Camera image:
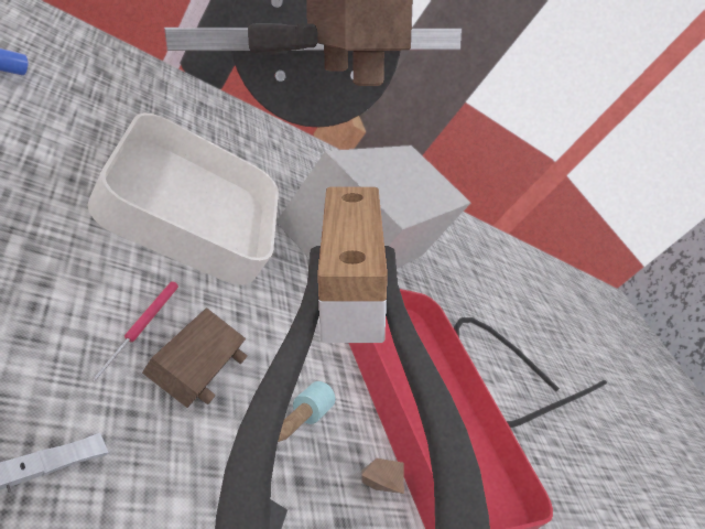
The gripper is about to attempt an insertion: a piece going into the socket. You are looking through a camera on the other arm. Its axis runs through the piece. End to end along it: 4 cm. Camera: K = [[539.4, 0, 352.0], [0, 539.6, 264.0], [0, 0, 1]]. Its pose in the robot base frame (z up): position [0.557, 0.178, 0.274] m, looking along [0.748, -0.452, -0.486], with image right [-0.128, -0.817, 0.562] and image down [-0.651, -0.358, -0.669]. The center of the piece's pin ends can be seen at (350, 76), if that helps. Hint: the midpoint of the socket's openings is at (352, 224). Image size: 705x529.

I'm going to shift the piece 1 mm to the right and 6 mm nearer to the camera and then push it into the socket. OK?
No. That move goes the wrong way. Tilt the piece's tail end 7 degrees nearer to the camera, pivoting on its leading end. Turn it 12 degrees clockwise, as seen from its tail end. Move the piece 1 mm to the right and 6 mm further from the camera. Then guide it straight in.

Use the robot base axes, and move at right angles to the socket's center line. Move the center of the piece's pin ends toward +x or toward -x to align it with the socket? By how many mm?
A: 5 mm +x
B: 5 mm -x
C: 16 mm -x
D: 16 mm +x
A

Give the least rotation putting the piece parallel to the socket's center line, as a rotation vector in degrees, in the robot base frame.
[-1, -6, 4]

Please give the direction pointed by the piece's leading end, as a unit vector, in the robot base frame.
[-0.28, -0.51, -0.81]

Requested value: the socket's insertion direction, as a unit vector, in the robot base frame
[-0.16, -0.54, -0.83]

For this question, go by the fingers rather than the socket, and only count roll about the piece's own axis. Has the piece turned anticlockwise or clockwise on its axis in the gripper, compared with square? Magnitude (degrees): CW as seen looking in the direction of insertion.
5 degrees anticlockwise
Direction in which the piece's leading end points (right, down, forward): [0.00, 0.91, 0.41]

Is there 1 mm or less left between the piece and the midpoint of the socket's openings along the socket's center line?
No
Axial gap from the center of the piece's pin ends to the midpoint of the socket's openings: 47 mm
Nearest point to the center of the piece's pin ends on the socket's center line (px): (352, 71)
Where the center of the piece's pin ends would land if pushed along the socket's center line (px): (350, 232)
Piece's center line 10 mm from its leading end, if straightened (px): (350, 35)
